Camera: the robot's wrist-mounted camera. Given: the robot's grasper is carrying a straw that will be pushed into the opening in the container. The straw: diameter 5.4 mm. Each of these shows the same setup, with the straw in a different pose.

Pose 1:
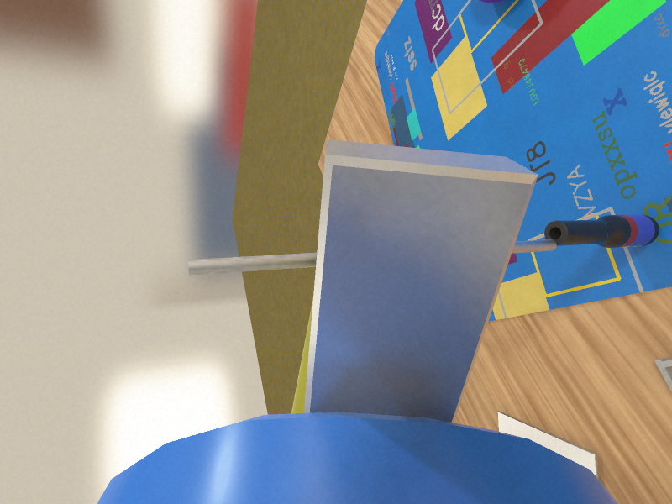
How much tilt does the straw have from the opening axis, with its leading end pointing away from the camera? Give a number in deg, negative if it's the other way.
-5
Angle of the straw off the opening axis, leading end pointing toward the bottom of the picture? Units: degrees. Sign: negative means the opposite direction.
-1
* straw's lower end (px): (551, 245)
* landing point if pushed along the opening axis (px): (552, 245)

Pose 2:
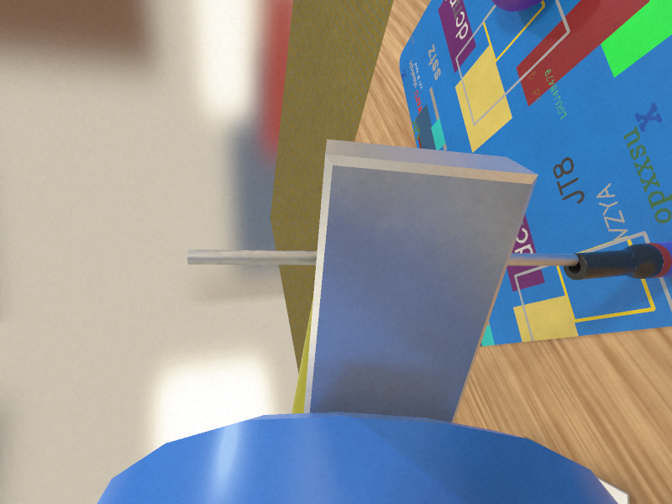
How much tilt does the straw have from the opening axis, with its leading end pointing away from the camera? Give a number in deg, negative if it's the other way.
-6
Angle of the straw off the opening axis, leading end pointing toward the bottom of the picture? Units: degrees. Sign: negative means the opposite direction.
4
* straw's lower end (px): (573, 259)
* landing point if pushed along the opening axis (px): (574, 259)

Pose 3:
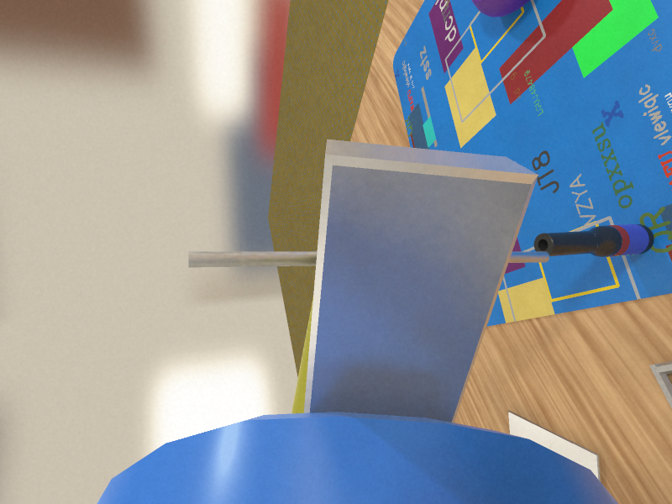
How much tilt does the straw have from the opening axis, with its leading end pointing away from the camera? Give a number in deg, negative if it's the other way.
2
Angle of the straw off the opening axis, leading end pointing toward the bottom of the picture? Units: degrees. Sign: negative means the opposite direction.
3
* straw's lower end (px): (544, 256)
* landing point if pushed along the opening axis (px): (552, 256)

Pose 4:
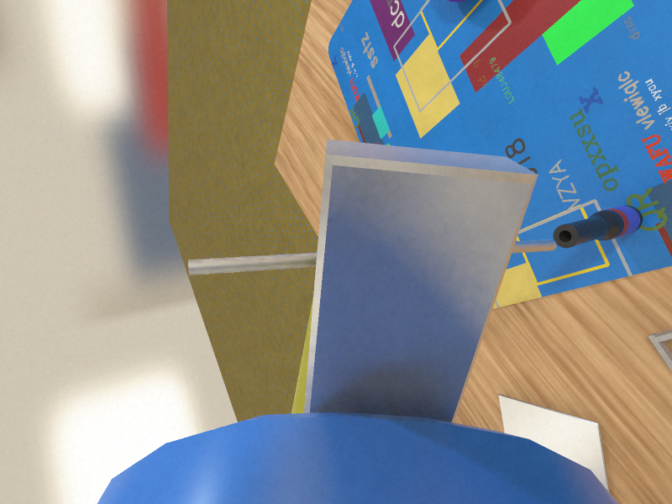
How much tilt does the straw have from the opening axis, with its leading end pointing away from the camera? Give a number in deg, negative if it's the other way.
-12
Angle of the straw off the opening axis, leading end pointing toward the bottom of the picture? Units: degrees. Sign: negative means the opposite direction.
9
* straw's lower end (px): (551, 245)
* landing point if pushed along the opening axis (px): (567, 240)

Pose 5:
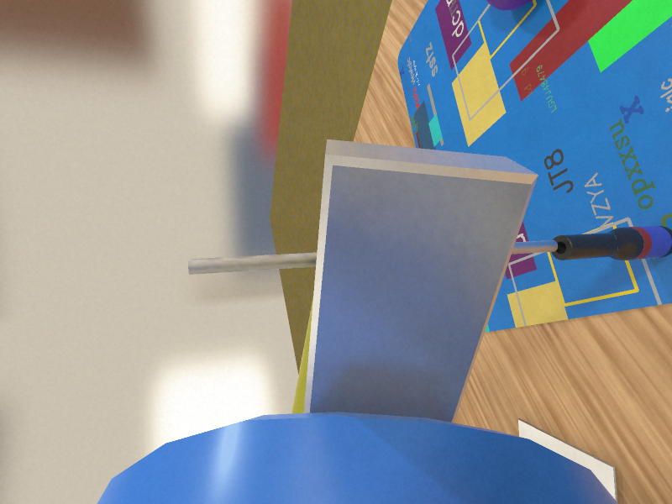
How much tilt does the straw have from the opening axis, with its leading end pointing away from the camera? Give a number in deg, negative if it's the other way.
0
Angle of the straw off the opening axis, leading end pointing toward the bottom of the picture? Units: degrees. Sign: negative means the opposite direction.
0
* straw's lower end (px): (552, 245)
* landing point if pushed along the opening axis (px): (559, 245)

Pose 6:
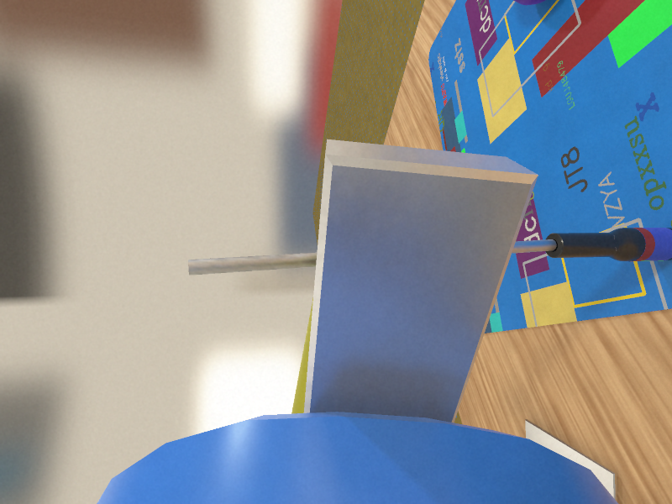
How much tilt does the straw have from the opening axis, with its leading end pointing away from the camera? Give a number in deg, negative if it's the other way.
7
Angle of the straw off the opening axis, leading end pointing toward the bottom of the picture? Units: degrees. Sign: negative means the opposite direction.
-2
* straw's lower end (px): (551, 245)
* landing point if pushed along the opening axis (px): (553, 245)

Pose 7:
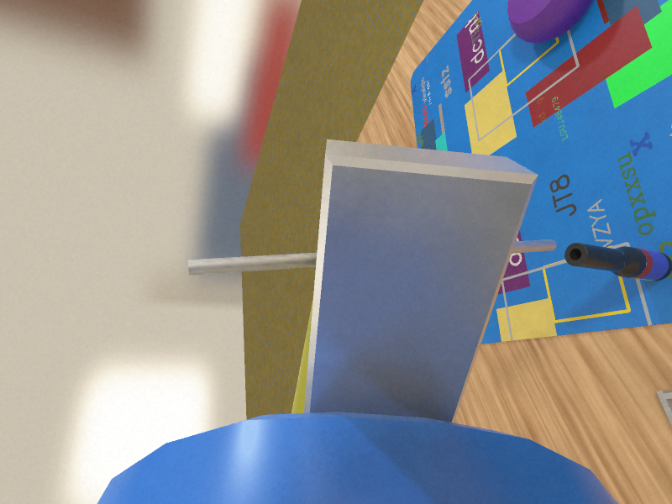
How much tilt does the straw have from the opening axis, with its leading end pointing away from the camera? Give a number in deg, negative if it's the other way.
-4
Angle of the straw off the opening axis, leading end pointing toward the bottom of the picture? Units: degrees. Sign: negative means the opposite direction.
-10
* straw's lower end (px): (551, 245)
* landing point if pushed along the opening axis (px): (579, 249)

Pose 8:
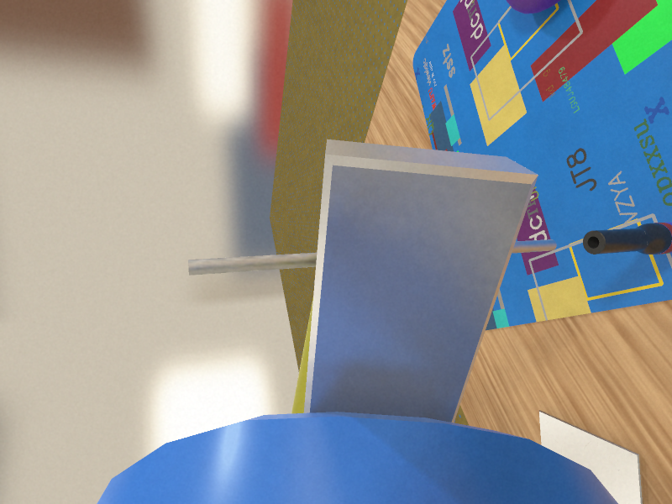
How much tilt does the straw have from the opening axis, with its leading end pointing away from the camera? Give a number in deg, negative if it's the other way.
0
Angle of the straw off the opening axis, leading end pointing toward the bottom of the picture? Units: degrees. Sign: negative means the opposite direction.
0
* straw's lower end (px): (551, 245)
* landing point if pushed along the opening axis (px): (593, 242)
